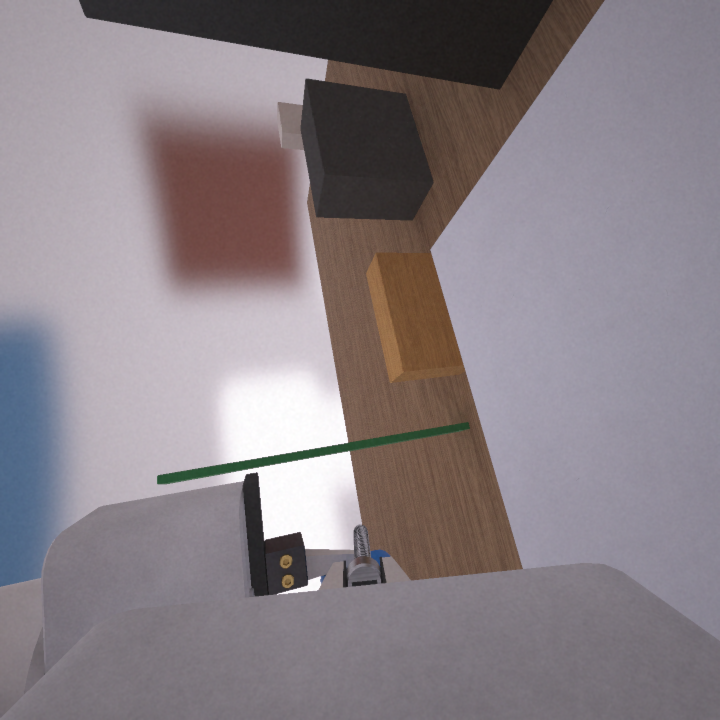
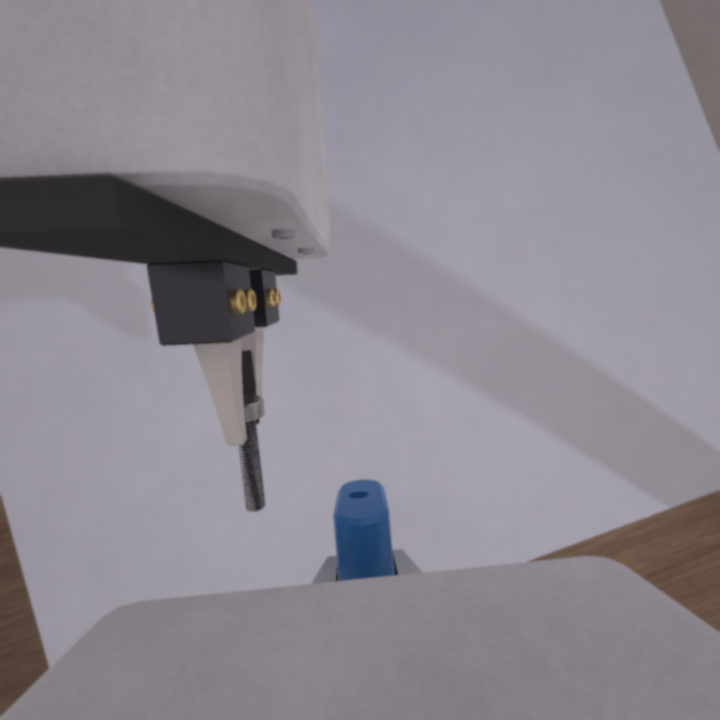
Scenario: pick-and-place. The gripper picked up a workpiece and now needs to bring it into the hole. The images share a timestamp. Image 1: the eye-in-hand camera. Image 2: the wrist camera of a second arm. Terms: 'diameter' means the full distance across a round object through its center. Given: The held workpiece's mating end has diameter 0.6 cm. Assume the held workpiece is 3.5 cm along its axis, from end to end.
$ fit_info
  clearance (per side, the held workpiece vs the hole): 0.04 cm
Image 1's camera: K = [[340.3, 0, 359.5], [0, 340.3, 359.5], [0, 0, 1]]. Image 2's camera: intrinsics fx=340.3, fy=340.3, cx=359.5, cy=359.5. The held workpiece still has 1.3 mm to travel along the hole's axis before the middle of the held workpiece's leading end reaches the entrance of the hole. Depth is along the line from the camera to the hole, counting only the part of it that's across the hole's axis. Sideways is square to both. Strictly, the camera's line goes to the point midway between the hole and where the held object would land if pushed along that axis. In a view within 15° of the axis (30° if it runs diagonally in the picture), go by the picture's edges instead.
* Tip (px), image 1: [360, 531]
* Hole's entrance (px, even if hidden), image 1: [381, 607]
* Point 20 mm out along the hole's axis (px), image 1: [400, 641]
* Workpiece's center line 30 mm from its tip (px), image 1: [363, 574]
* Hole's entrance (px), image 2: [358, 494]
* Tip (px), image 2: [255, 506]
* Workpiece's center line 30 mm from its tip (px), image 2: [245, 415]
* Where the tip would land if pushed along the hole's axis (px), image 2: [256, 510]
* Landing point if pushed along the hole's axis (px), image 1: [359, 530]

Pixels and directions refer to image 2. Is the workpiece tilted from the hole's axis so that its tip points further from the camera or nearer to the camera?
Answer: Further

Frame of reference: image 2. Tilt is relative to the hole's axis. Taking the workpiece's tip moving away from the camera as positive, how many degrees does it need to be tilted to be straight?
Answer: -15°

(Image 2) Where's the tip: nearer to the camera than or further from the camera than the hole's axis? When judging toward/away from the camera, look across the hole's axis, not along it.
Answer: Nearer
